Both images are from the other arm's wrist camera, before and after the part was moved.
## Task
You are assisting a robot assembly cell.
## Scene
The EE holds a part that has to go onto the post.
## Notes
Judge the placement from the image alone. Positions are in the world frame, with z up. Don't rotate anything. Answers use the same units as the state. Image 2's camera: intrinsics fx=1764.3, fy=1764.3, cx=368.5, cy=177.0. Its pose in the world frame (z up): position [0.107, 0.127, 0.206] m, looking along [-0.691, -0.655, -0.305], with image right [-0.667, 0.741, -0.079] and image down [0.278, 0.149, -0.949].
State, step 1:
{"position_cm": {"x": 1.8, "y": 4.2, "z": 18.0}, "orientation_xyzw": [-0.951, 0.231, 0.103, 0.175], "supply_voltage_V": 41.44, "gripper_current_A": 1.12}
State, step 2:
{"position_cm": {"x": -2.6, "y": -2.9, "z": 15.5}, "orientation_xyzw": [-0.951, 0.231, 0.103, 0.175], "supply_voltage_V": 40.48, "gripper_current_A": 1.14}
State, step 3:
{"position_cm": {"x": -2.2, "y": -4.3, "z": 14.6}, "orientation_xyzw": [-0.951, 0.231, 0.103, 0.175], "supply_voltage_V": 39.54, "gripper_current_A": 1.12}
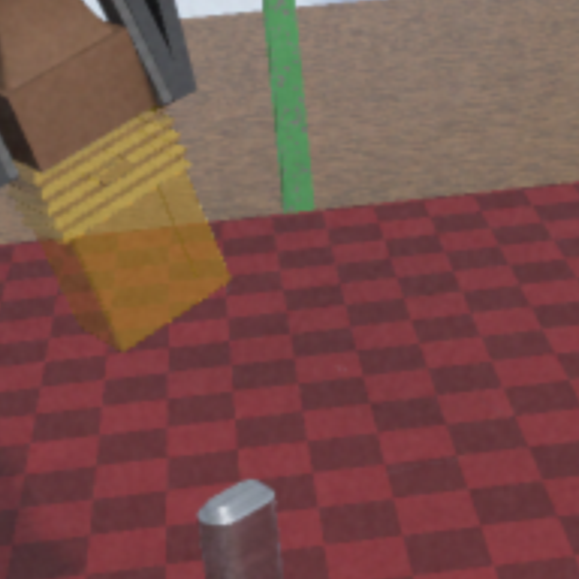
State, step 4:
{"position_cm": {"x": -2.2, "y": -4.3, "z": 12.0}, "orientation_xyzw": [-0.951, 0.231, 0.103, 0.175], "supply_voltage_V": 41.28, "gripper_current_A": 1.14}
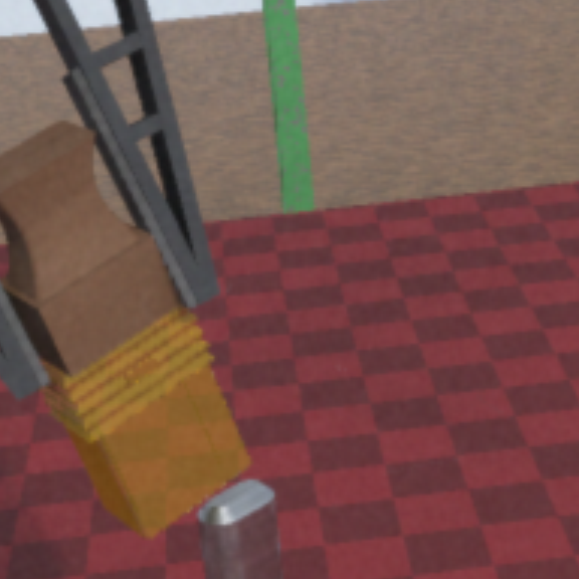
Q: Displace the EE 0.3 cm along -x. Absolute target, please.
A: {"x": -2.5, "y": -4.3, "z": 12.0}

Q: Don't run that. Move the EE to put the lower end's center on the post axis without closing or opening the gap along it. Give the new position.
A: {"x": -2.9, "y": -4.0, "z": 12.0}
